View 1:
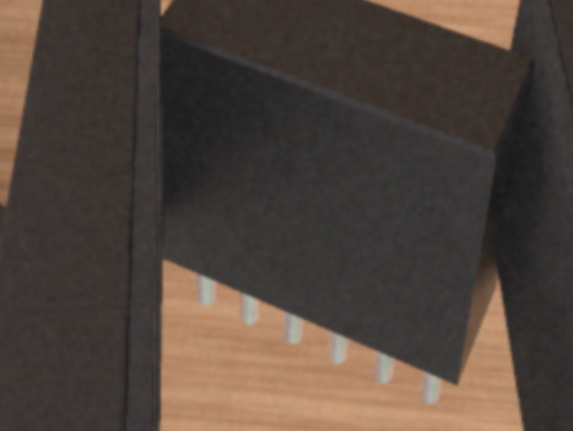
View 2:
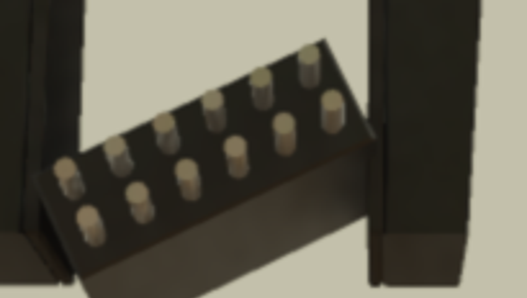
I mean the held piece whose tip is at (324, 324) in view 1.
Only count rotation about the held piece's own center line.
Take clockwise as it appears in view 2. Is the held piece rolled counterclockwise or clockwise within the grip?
counterclockwise

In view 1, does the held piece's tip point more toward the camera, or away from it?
away
